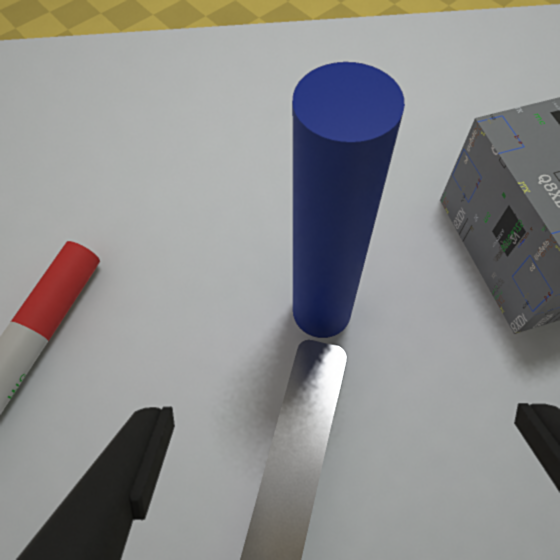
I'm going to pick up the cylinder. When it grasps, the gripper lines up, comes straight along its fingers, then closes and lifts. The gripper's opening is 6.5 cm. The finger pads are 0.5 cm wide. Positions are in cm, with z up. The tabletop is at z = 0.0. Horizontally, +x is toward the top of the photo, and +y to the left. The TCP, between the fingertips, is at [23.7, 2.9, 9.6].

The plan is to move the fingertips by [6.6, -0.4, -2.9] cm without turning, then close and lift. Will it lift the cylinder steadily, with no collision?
Yes.
